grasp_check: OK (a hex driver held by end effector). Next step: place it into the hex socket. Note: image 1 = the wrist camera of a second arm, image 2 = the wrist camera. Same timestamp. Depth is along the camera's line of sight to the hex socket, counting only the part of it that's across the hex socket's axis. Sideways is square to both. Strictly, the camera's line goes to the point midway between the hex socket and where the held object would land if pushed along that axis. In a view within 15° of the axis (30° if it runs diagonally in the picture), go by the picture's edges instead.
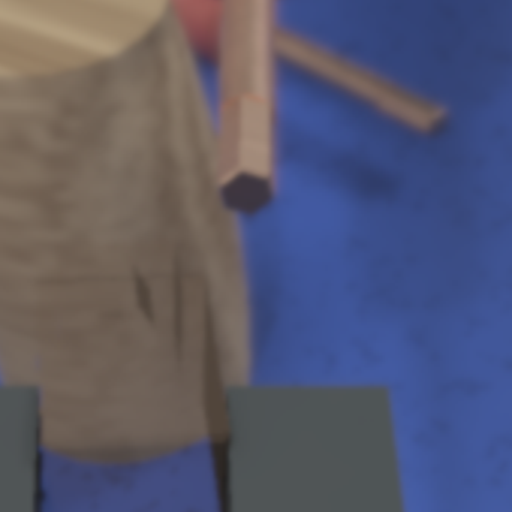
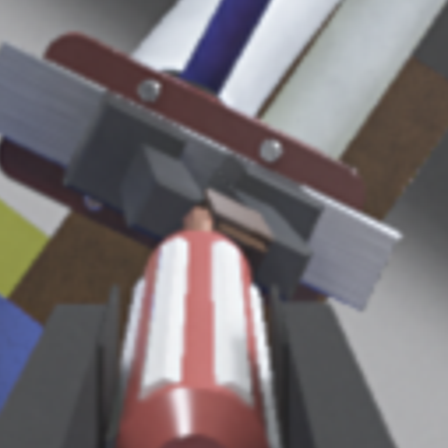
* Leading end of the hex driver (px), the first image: (246, 193)
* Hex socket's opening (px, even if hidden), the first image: (115, 287)
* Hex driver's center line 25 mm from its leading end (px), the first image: (247, 25)
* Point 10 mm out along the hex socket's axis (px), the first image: (107, 210)
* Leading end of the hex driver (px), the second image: (198, 220)
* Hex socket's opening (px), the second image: (234, 262)
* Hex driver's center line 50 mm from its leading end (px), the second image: (196, 296)
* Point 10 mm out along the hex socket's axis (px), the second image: (242, 279)
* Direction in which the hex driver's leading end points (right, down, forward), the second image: [-0.02, -0.01, 1.00]
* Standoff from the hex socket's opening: 4 mm
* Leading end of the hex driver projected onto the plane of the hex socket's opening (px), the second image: (196, 213)
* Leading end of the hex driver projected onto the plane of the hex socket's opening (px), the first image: (253, 227)
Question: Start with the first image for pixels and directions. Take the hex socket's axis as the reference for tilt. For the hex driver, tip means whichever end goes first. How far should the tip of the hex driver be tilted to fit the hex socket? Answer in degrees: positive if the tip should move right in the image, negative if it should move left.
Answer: +6.1°
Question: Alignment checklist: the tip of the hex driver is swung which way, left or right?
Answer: left
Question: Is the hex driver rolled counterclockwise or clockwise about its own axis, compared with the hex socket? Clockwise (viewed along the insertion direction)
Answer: Counterclockwise
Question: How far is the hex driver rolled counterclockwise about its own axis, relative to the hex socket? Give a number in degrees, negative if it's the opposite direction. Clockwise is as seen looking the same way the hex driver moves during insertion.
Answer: +16.1
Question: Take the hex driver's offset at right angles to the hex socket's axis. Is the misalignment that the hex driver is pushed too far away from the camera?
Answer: No
